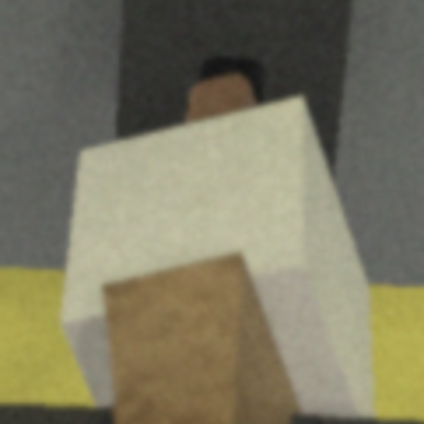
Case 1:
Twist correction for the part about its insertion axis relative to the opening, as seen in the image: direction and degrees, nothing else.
clockwise 21°

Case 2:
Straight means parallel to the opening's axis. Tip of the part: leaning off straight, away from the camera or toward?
Toward
